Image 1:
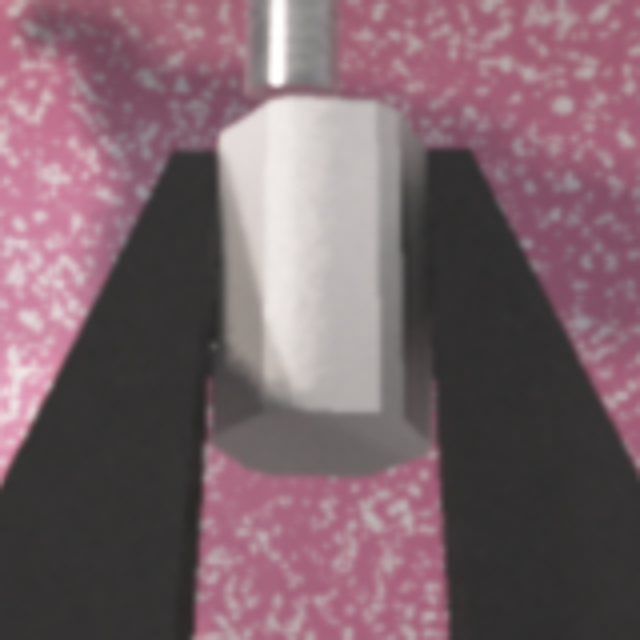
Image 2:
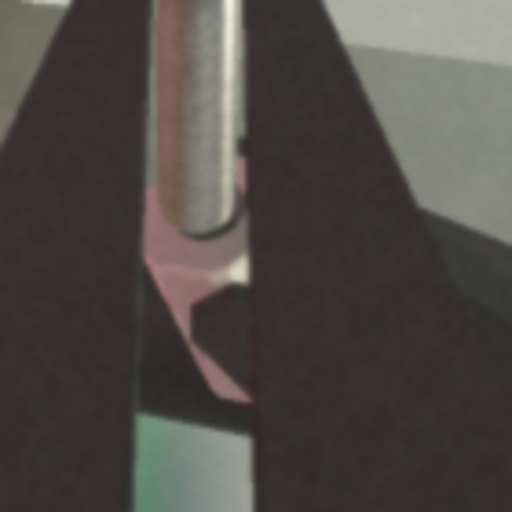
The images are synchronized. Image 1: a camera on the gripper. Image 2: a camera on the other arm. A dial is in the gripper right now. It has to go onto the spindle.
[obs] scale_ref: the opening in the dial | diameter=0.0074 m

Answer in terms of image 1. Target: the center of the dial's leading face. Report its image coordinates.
(322, 142)

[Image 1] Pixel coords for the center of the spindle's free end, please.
(291, 94)

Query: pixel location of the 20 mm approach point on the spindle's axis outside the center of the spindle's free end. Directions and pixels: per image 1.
(286, 361)

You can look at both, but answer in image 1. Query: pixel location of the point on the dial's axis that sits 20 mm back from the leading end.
(321, 398)

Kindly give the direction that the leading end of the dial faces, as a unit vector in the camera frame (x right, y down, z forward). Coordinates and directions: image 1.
[0.01, -0.91, 0.42]

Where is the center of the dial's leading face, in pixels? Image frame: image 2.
(209, 209)

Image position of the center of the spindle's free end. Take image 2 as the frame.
(195, 202)

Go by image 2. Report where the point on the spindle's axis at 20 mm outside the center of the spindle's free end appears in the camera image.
(194, 329)

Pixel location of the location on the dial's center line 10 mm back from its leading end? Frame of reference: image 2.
(237, 270)

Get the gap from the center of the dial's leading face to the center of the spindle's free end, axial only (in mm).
4 mm

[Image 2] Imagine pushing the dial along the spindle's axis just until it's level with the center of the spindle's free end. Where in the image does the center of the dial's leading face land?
(209, 183)

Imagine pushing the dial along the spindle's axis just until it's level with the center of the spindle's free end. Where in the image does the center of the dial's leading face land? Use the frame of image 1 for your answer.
(323, 90)

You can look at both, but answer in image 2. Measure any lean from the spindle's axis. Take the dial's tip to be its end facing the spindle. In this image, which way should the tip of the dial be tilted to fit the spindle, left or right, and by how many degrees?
Right, 16.7 degrees

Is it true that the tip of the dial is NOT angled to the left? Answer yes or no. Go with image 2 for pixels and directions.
no

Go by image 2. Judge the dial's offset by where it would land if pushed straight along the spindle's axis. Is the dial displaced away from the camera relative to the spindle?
Yes

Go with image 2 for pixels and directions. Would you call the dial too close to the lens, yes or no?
No

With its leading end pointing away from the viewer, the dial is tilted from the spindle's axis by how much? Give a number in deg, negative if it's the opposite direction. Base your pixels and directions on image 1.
16.7

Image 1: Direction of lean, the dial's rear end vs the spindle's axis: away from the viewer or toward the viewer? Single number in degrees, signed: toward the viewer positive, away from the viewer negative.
16.7
